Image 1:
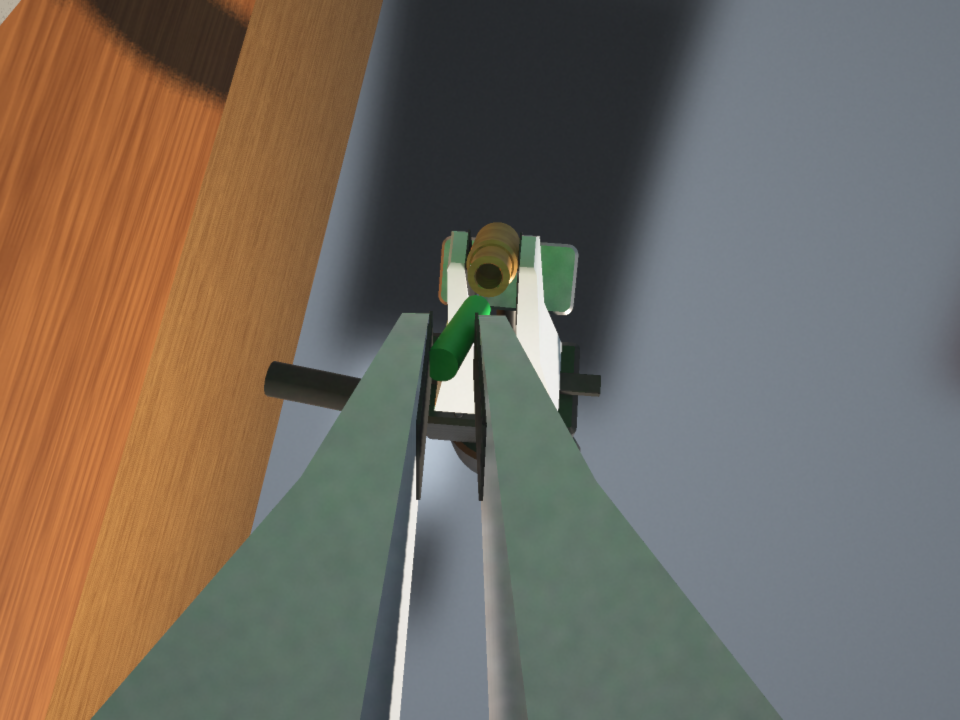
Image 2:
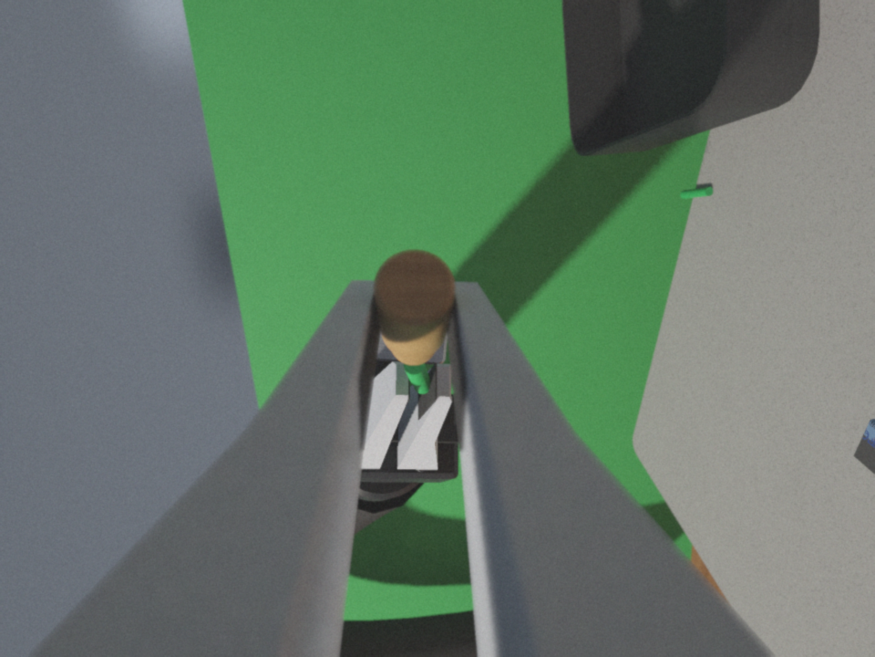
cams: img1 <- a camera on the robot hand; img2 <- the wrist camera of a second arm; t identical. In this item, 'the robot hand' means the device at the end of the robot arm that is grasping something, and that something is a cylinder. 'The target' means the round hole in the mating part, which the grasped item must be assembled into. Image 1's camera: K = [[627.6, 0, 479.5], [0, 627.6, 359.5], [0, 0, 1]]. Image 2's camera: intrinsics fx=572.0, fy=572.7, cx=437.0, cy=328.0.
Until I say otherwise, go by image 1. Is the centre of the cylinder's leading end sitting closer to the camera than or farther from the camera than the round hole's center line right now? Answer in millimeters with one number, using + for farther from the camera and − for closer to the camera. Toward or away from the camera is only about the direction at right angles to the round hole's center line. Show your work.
Leading end at (476, 308), round hole at (488, 276)
Gap along the axis ≈ 32.1 mm
Pushed straight in, it lands at (488, 267)
Its miss has a component of 8.7 px closer to the camera
Scale that way ≈ 3.8 px/mm
Offset = 8.7 / 3.8 = 2.3 mm
=> -2.3

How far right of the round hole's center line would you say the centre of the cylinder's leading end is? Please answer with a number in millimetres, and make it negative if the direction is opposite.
-0.7

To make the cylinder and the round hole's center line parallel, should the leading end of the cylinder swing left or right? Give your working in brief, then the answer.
Leading end at (476, 308)
20 mm back along its center line: (454, 344)
If it were straight, that would be at (465, 345)
The difference has a component of 11.4 px left
At about 5.59 px/mm, that's 11.4 / 5.59 = 2.0 mm
Its rear end leans asin(2.0 / 20) = 6° that way, so its leading end points right
=> left

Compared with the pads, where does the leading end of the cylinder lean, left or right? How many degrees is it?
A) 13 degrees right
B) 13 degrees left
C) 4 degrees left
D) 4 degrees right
A
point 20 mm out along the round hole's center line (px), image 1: (481, 301)
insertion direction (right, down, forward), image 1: [0.09, -0.40, 0.91]
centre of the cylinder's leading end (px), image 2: (413, 364)
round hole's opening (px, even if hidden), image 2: (413, 341)
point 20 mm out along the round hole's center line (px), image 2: (413, 362)
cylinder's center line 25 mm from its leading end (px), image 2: (421, 382)
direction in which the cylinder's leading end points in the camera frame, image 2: [-0.06, -0.29, -0.95]
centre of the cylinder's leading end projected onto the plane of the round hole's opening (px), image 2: (414, 331)

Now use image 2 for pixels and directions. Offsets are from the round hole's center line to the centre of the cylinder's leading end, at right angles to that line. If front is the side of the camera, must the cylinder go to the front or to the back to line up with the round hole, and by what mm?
To the front, 2.4 mm.

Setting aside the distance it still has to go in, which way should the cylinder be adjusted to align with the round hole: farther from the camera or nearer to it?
Nearer
